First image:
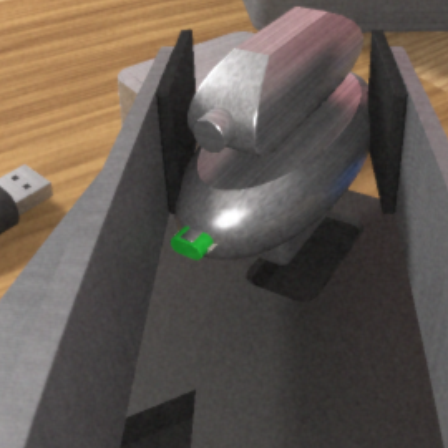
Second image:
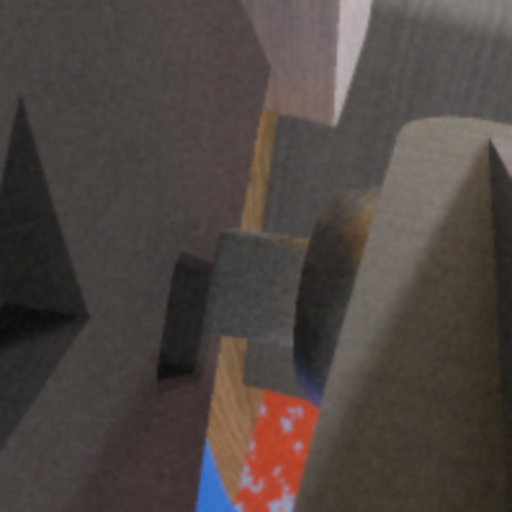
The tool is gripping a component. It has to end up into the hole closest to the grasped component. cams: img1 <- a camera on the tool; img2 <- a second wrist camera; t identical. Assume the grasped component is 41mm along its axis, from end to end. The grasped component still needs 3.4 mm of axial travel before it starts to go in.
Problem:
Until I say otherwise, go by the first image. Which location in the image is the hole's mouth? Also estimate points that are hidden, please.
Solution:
(307, 250)
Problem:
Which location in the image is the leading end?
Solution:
(289, 224)
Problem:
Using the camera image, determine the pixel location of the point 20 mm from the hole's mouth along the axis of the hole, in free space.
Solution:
(308, 165)
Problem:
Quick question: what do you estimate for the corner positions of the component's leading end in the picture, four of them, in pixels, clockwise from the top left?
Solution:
(292, 187), (337, 201), (285, 267), (235, 249)
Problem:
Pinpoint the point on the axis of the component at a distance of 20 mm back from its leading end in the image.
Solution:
(286, 138)
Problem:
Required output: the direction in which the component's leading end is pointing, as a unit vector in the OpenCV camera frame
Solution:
[0.03, 0.88, 0.48]
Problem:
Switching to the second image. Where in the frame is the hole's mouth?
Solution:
(191, 323)
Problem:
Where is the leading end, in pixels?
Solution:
(229, 285)
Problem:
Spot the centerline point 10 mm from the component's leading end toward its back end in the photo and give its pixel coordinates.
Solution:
(315, 298)
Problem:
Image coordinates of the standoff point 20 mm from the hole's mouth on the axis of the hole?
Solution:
(365, 352)
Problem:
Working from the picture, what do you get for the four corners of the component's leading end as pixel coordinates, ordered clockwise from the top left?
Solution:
(219, 227), (253, 248), (238, 332), (202, 329)
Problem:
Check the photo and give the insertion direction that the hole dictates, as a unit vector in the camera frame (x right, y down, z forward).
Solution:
[-0.98, -0.16, -0.07]
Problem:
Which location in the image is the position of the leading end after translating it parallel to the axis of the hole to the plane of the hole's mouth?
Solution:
(201, 280)
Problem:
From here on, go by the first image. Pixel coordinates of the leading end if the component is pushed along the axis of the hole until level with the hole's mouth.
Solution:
(289, 237)
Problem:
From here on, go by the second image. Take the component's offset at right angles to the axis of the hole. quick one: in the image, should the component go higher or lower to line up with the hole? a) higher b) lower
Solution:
b
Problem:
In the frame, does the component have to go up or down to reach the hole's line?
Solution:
It has to go down in the frame.
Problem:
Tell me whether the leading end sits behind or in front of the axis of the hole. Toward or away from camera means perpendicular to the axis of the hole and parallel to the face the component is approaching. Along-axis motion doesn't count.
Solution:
Behind
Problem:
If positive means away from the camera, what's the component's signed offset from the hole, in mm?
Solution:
+1.7 mm
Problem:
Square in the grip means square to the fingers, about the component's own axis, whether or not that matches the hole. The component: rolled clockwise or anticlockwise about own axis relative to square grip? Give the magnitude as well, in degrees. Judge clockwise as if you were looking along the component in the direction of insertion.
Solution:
29.1° clockwise
